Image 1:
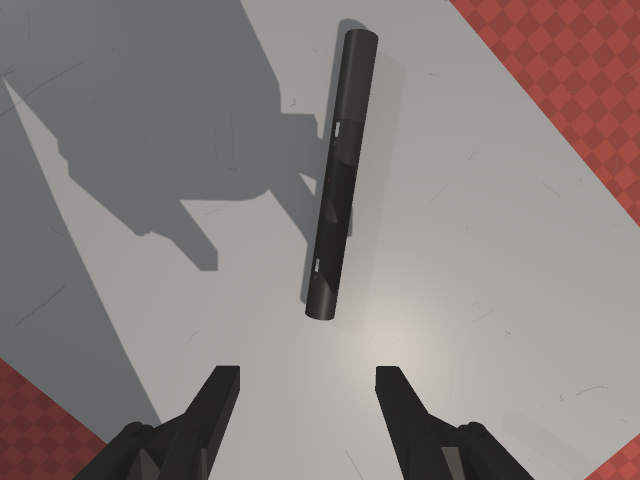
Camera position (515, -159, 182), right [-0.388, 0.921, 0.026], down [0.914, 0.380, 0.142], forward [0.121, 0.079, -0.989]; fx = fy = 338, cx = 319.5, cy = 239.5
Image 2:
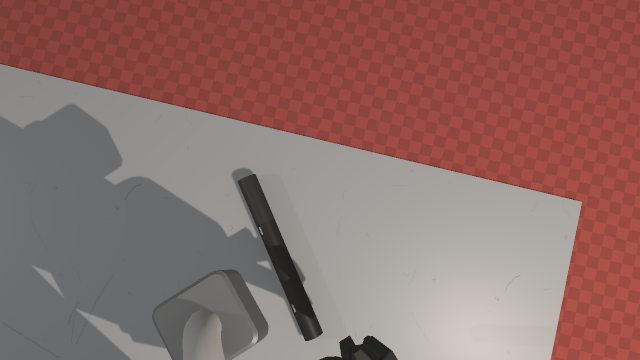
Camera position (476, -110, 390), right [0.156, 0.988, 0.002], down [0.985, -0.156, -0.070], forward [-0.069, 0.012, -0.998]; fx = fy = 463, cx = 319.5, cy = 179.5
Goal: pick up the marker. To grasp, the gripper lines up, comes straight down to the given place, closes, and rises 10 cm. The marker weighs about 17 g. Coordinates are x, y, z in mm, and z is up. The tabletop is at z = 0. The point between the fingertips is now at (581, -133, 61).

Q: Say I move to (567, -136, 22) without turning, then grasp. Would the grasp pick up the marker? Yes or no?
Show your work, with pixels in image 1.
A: Open fingertips: (260, 306) and (365, 307)
Their height above the table: 22 mm
Way in: clear.
Between the pads: nothing. They close 6 mm short of it.
Answer: No
